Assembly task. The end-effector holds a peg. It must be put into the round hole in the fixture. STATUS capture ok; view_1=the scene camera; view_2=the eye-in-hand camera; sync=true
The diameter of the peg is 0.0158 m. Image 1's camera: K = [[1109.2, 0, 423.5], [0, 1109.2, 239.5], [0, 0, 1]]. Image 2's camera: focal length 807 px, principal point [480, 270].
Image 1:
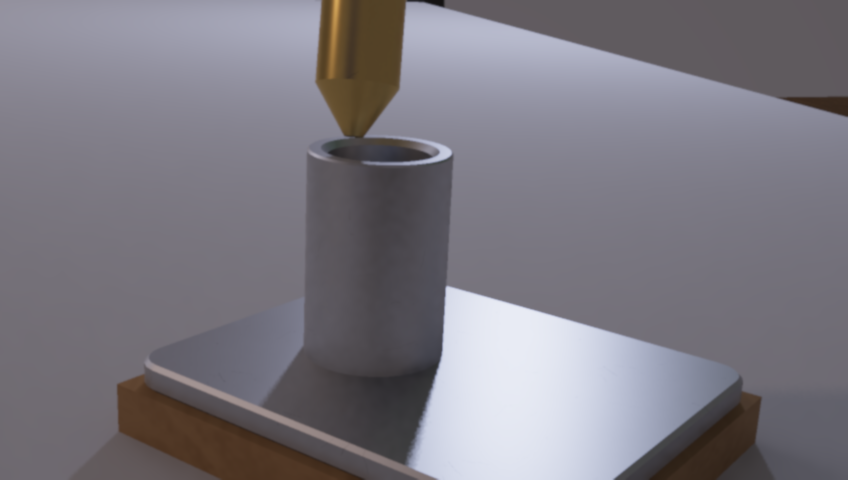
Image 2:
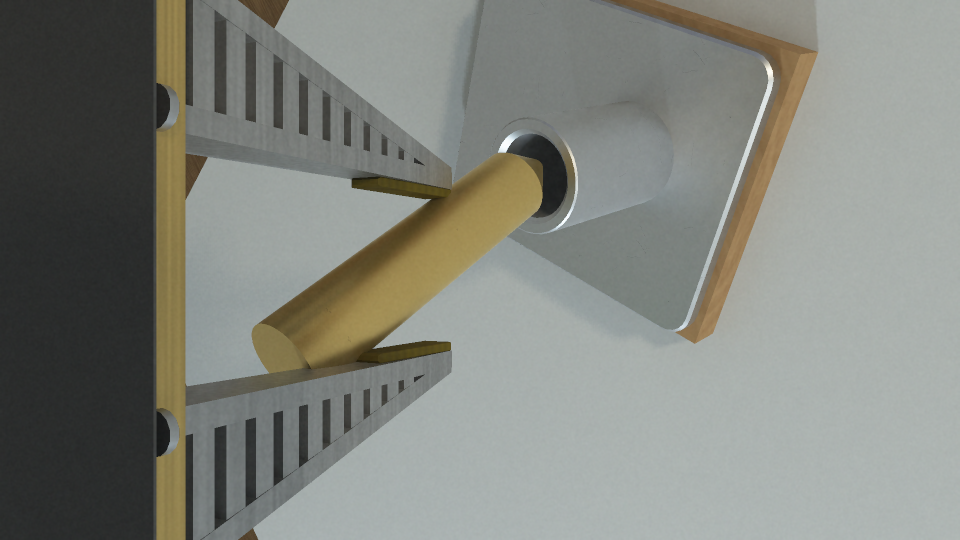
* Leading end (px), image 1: [353, 136]
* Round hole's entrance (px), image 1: [380, 149]
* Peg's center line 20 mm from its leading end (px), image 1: [361, 29]
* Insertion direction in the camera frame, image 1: [-0.05, 0.96, 0.28]
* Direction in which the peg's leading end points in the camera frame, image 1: [-0.08, 1.00, -0.01]
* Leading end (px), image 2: [536, 166]
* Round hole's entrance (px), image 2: [530, 177]
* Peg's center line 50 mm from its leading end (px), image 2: [389, 280]
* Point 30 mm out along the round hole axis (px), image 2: [436, 199]
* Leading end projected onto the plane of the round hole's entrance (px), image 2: [543, 164]
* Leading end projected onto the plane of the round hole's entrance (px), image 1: [353, 149]
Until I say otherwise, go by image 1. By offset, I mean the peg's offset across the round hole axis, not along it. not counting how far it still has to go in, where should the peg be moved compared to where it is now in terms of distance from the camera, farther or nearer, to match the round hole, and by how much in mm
farther, 1 mm
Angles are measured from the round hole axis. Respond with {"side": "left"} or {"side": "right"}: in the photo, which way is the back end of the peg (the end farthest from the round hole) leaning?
{"side": "right"}
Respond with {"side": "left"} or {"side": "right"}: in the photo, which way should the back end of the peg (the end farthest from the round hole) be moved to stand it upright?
{"side": "left"}
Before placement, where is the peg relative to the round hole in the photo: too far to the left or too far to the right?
It's too far to the left.
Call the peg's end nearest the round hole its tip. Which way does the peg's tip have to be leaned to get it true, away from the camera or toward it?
Away
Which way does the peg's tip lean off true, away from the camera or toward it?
Toward
